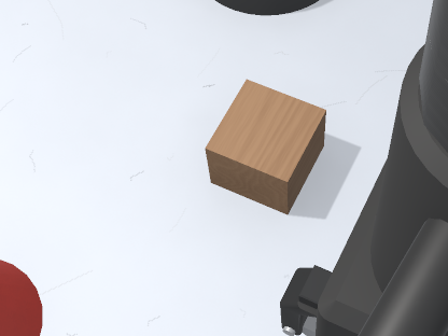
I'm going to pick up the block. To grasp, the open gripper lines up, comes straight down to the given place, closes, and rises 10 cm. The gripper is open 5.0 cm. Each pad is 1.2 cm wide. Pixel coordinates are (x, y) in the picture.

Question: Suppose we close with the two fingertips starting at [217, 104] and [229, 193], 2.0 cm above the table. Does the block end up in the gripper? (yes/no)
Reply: no
